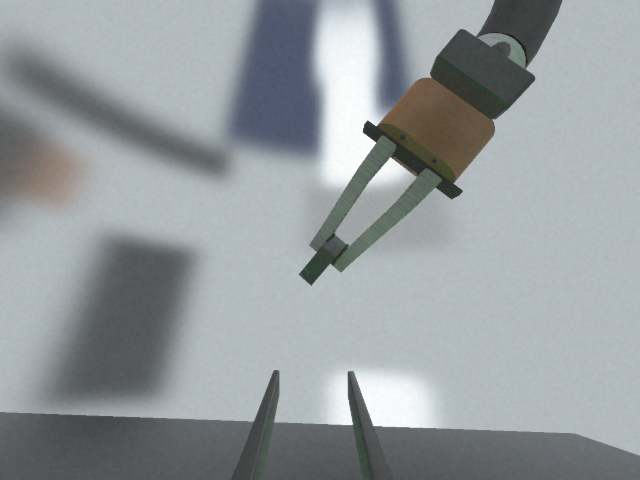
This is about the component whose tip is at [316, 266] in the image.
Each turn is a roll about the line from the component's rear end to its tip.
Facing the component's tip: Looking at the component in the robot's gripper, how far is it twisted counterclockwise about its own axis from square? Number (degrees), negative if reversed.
0.0
